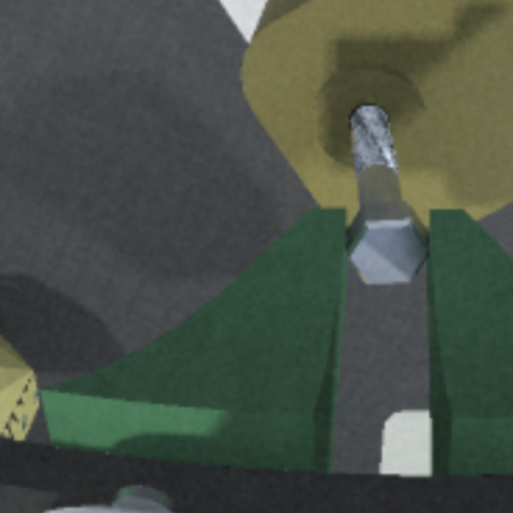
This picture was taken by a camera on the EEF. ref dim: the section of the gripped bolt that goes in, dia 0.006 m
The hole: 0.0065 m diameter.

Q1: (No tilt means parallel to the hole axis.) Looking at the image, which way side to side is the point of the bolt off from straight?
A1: Left
